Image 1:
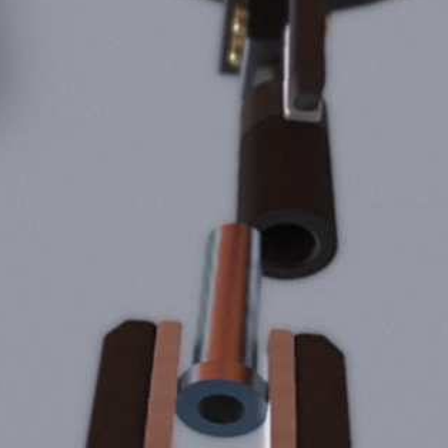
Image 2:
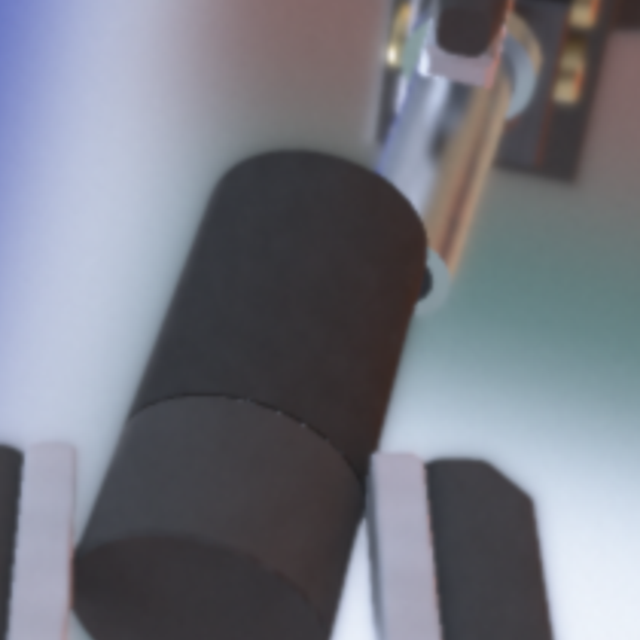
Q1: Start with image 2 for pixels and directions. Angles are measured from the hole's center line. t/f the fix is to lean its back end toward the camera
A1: true
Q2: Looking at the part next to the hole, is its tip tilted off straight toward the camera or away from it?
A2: Its tip is tilted off toward the camera.
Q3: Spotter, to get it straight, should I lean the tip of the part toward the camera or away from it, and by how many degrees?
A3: Away from the camera, 1.9°
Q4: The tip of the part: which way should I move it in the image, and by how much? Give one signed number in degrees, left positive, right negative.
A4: -3.3°
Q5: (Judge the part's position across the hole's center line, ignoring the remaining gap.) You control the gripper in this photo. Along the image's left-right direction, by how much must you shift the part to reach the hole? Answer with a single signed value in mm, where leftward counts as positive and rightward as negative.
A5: +5 mm
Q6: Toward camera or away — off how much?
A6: 6 mm away from the camera.
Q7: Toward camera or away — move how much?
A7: 6 mm toward the camera.
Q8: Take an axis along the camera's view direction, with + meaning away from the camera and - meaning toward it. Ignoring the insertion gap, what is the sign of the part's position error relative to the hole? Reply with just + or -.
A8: +
